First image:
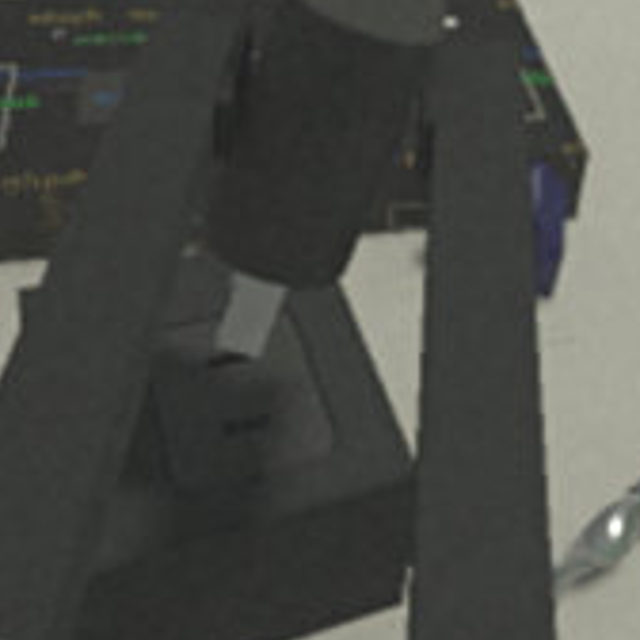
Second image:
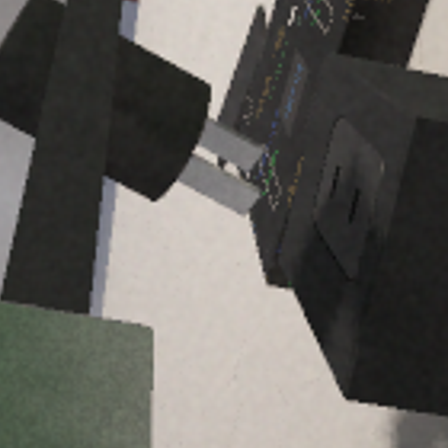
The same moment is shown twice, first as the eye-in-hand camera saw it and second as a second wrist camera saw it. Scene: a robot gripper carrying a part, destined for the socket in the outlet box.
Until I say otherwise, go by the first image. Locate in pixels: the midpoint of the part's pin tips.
[243, 319]
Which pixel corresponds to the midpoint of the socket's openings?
[236, 391]
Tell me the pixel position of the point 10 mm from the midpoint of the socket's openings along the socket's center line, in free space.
[237, 345]
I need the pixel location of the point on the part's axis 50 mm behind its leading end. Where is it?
[358, 20]
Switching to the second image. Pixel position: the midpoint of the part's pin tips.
[256, 181]
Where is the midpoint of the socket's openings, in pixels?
[344, 192]
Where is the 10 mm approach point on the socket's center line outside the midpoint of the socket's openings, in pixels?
[295, 183]
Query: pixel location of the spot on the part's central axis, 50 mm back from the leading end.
[26, 56]
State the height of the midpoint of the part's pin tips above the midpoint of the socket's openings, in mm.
18.7 mm
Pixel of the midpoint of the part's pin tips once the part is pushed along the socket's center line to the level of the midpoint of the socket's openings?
[349, 199]
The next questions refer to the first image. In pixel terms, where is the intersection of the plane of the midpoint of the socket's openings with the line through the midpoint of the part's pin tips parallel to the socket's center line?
[241, 408]
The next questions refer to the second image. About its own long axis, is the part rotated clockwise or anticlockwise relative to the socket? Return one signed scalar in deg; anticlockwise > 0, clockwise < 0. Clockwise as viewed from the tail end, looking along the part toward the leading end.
-23.2
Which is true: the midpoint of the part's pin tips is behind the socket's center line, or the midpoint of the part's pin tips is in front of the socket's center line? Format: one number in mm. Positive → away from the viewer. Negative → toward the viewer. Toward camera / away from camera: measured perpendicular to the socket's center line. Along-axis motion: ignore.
-3.0
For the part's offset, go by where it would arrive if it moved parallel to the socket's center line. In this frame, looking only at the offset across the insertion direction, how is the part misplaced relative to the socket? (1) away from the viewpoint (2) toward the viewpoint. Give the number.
2
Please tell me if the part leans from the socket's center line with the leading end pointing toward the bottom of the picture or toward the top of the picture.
Down
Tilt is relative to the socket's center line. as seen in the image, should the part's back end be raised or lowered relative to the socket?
it should be lowered.
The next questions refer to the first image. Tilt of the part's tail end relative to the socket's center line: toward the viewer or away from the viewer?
Away
